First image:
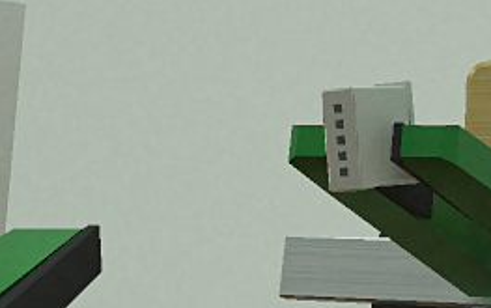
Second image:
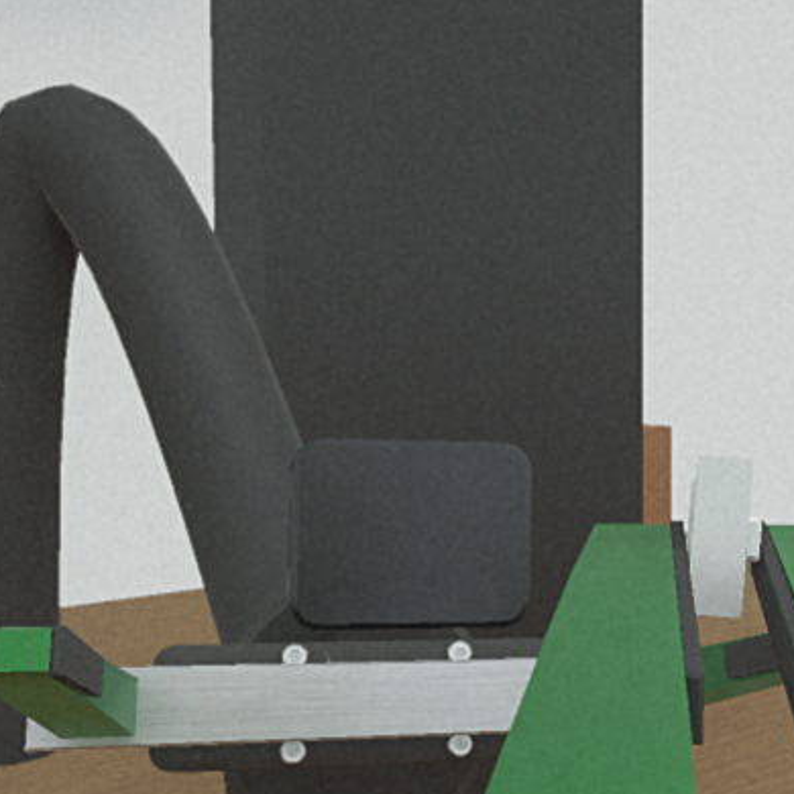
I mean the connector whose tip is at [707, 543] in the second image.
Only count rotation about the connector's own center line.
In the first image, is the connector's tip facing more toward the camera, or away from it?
toward
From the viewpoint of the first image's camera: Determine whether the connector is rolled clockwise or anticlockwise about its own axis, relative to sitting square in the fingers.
anticlockwise
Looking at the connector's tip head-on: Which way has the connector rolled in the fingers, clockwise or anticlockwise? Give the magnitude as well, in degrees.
5° anticlockwise
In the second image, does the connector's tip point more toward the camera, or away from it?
away
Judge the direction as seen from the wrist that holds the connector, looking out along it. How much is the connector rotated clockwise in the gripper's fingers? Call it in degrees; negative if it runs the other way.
5
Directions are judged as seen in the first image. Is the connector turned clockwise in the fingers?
no
